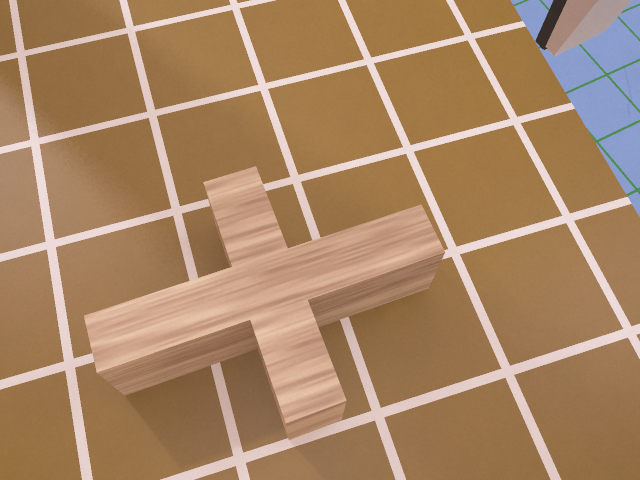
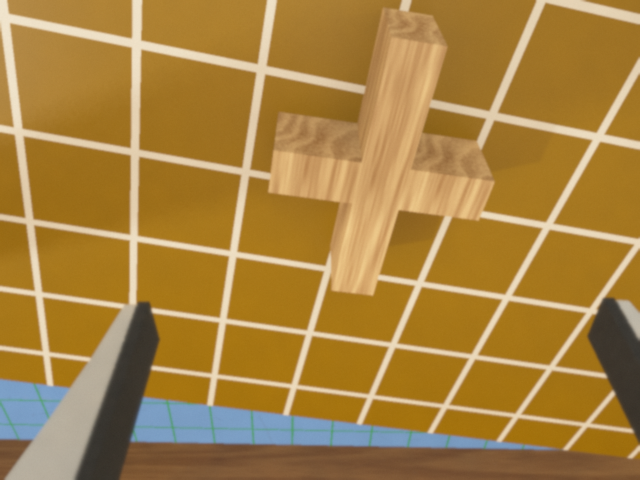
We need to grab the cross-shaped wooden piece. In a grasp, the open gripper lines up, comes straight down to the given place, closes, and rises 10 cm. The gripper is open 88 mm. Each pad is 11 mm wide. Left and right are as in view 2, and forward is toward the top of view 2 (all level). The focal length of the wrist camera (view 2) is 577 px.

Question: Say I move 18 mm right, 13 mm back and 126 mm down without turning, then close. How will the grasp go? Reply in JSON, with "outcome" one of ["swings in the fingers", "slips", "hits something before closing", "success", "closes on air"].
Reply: {"outcome": "success"}

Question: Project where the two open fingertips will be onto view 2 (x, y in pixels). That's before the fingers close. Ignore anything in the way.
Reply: [281, 107] and [509, 105]

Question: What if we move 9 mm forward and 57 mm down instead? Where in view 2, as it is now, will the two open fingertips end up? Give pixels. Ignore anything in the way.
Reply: [197, 141] and [523, 138]

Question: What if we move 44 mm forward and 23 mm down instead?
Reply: [142, 63] and [615, 58]

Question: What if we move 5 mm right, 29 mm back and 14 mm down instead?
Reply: [207, 360] and [559, 358]
